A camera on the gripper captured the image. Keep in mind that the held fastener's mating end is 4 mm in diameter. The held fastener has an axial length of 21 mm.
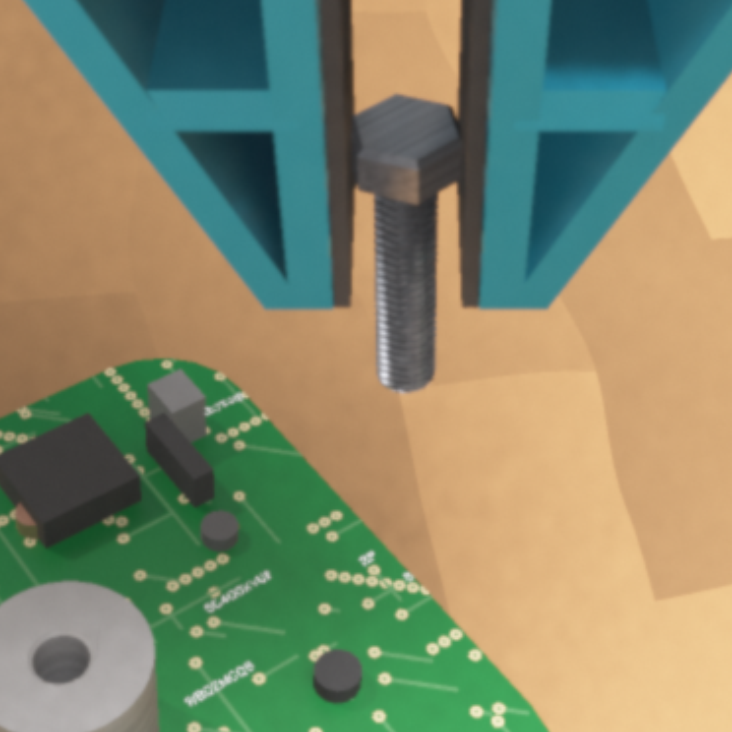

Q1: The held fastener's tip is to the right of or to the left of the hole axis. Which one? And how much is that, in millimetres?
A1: 25.0 mm right
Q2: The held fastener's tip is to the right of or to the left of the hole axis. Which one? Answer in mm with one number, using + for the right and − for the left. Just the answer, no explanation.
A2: +25.0
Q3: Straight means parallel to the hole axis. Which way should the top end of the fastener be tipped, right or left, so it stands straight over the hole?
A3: It should be tipped right.
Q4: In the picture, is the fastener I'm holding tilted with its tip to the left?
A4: No
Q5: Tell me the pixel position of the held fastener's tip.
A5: [405, 373]
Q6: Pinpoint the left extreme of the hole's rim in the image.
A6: [32, 657]
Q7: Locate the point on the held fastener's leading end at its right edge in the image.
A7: [435, 371]
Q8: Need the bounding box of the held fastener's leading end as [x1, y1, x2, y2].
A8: [375, 351, 436, 395]
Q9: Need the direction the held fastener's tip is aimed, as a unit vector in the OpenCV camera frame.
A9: [0.00, 0.71, 0.70]
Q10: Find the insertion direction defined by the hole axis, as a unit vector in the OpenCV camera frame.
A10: [-0.08, 0.72, 0.69]
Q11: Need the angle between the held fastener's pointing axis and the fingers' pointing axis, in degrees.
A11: 1
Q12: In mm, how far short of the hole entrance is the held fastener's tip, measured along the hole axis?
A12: 34.0 mm
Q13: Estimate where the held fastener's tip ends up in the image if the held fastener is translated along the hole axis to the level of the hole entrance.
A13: [372, 663]
